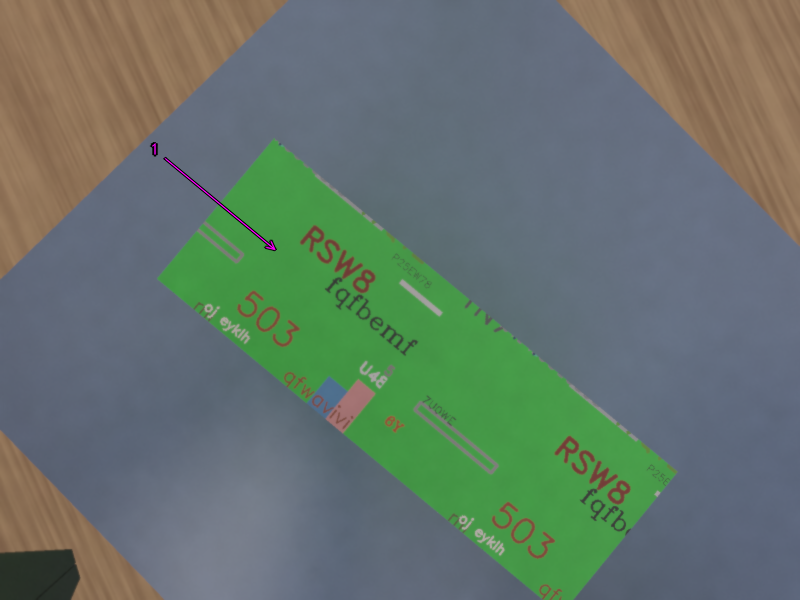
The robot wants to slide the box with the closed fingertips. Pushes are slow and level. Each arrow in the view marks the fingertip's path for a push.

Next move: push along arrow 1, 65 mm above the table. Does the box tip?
No
